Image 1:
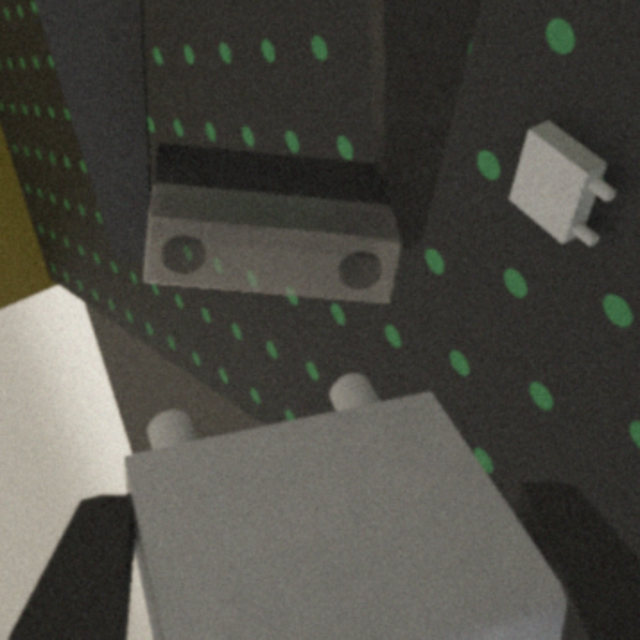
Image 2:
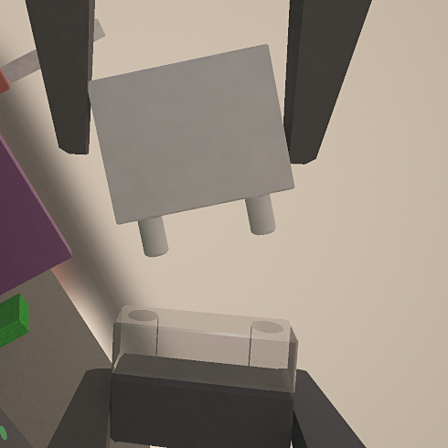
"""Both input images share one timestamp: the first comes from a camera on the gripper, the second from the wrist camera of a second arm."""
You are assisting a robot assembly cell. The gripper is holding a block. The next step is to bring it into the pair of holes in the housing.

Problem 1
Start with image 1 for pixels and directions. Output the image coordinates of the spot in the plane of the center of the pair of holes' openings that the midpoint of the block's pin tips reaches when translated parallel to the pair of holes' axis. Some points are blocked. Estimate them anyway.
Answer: [256, 344]
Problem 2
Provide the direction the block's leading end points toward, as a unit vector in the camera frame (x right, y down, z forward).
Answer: [-0.27, -0.41, 0.87]
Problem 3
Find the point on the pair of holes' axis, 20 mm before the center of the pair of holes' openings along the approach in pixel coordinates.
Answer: [282, 359]
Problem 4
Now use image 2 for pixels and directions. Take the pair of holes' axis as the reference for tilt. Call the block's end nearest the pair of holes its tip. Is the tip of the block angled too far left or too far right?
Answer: Too far right
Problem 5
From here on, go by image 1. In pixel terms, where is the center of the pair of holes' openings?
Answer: [272, 262]
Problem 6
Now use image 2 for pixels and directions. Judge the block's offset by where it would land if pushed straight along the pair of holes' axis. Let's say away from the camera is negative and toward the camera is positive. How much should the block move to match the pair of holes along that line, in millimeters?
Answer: +13.3 mm
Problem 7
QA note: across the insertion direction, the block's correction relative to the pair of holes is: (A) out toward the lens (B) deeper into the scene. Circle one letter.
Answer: A
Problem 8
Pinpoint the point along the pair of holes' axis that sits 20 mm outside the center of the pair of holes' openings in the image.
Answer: [210, 217]
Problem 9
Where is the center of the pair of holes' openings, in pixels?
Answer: [204, 321]
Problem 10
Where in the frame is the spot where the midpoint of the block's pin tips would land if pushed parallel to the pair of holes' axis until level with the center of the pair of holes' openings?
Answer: [207, 298]
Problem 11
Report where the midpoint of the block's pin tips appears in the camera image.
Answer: [210, 243]
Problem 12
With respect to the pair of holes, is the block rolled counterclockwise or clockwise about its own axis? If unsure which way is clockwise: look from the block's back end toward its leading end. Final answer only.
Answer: counterclockwise
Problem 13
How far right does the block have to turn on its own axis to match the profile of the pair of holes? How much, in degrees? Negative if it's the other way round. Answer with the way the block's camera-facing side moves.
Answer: -8
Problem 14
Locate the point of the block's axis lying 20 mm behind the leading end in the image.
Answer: [192, 152]
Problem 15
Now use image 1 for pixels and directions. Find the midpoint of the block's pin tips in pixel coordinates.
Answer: [260, 405]
